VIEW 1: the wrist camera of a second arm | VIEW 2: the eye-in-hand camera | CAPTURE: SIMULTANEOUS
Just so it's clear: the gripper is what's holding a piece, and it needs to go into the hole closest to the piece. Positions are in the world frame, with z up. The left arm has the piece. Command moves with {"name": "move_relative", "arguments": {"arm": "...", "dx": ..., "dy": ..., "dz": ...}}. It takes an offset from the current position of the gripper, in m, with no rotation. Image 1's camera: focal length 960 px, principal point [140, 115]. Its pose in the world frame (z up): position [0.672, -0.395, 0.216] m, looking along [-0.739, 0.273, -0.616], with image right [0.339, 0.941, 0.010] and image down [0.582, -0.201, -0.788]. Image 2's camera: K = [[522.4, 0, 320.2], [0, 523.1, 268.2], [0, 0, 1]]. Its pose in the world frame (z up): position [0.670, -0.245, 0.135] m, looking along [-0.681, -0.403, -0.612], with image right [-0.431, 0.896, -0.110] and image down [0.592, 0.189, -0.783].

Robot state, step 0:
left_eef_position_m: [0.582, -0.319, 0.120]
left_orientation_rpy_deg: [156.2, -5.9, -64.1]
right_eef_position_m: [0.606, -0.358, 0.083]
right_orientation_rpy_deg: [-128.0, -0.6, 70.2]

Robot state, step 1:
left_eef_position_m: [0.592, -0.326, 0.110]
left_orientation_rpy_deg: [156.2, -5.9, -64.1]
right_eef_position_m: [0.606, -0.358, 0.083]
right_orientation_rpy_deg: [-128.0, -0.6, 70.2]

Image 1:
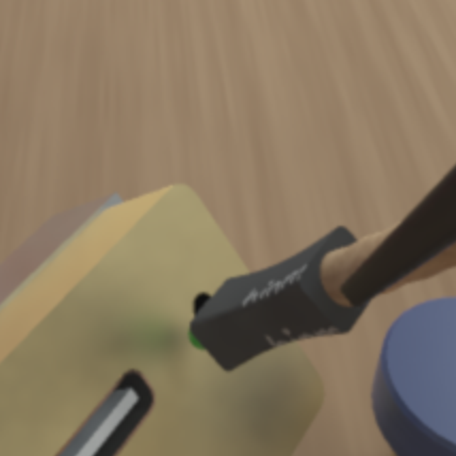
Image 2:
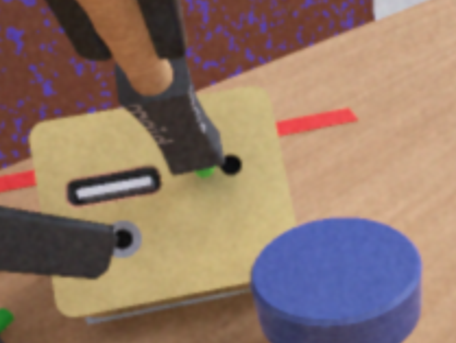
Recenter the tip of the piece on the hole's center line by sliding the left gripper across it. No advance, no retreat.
{"name": "move_relative", "arguments": {"arm": "left", "dx": -0.005, "dy": 0.006, "dz": 0.001}}
